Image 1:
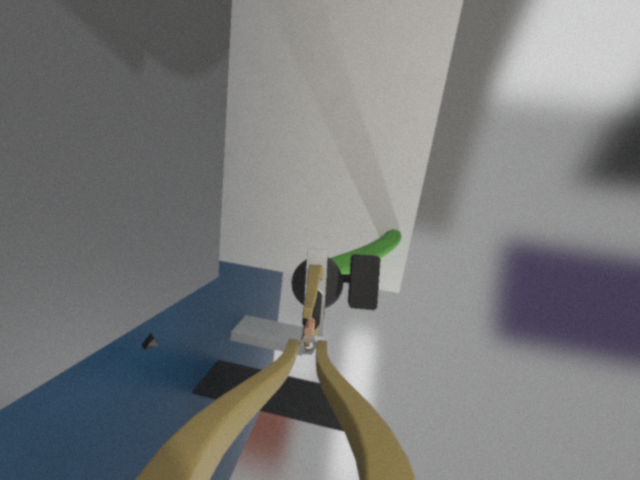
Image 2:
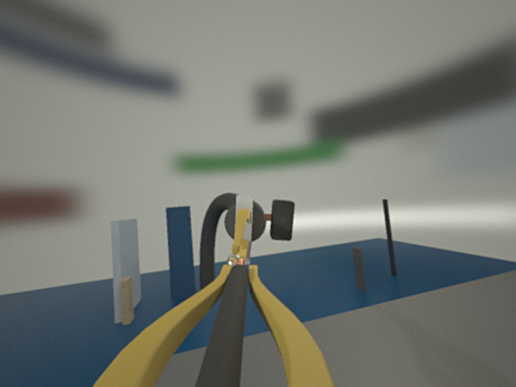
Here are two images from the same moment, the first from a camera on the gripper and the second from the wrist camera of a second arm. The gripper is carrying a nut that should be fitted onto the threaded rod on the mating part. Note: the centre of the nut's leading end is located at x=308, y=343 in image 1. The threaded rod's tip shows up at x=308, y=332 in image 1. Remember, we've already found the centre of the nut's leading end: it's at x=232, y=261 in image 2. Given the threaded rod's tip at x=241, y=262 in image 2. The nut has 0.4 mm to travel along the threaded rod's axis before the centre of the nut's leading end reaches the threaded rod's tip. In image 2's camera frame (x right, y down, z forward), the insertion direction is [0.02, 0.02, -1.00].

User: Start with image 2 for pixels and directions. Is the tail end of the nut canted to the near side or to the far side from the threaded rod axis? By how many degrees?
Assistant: Can't tell exactly from this view: probably between 11.0° to the near side and 18.0° to the far side. I'd look again from closer, or from another side.
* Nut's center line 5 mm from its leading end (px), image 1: x=307, y=346
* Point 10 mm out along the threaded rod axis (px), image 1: x=307, y=338
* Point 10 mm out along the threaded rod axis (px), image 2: x=242, y=257
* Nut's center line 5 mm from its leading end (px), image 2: x=233, y=259
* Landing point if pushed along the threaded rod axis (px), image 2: x=232, y=261
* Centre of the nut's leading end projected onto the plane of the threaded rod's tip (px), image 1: x=308, y=342
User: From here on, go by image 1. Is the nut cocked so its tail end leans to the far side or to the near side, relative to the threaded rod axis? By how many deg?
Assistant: Hard to tell from this view: probably between 19.0° to the near side and 10.0° to the far side. I'd look again from closer, or from another side.
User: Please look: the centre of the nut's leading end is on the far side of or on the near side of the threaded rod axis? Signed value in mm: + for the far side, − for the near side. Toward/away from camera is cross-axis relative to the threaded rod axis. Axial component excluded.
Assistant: 6.5
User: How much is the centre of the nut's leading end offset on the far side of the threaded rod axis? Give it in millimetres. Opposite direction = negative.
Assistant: 6.5
